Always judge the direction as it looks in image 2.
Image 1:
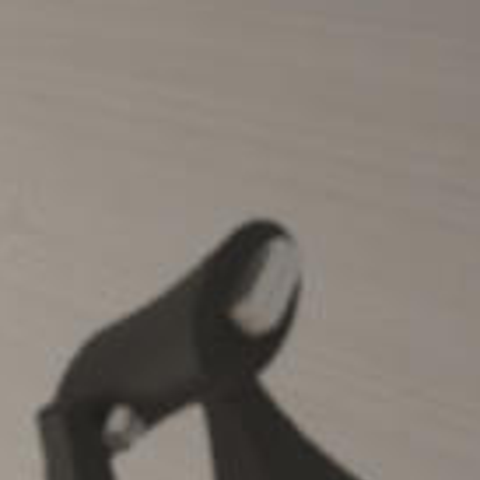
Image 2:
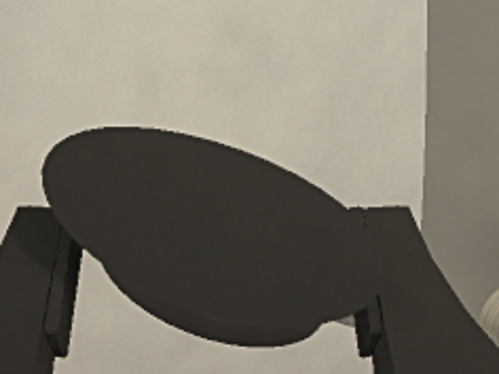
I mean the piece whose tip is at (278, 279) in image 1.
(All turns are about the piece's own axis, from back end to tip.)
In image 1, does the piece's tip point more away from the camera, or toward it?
Toward
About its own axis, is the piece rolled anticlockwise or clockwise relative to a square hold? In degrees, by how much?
22° clockwise
